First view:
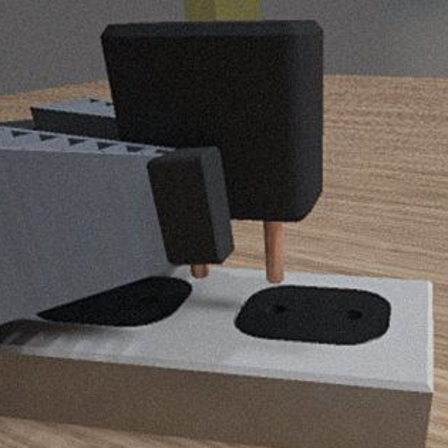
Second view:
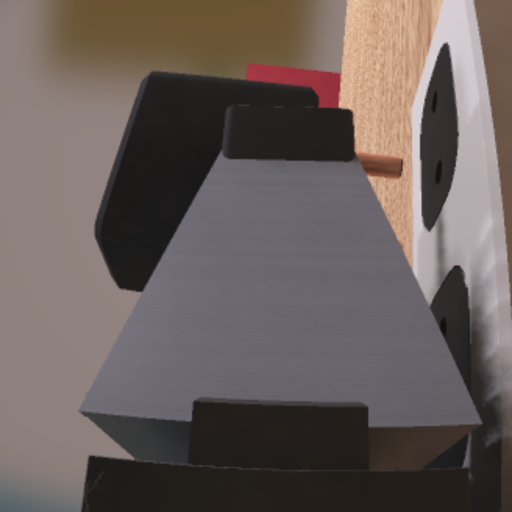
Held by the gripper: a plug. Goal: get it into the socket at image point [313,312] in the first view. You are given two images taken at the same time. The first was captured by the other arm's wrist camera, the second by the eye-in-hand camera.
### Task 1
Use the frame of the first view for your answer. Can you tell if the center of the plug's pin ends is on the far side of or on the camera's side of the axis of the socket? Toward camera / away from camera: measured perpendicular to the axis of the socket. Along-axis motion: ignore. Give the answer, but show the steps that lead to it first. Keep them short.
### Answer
The first view: tip at (237, 278), socket at (313, 312)
The second view: tip at (401, 209), socket at (436, 136)
Let g be the gap along the axis, d the offset away from the first view's camera, and s the offset to the right in the first view
s ≈ -18.2 mm
In the first view it looks 8.2 mm out along the axis: 0.89 g + 0.45 d + 0.03 s = 8.2
In the second view it looks 14.3 mm across the axis (down is positive): 0.82 d - 0.57 s = 14.3
Solving: g = 7.4 mm, d = 4.8 mm
Final answer: Far side
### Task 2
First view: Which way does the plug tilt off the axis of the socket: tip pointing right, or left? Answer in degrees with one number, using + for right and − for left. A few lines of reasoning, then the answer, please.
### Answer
Tip at (237, 278)
50 mm back along its center line: (216, 36)
If it were straight, that would be at (216, 36)
The difference has a component of 0.0 px right
At about 5.21 px/mm, that's 0.0 / 5.21 = 0.0 mm
Its back end leans asin(0.0 / 50) = 0° that way
Final answer: 0
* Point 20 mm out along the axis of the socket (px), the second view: (341, 124)
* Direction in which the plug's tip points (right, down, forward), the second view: [0.99, 0.12, -0.06]
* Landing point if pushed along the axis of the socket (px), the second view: (440, 213)
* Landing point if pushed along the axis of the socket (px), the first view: (240, 306)
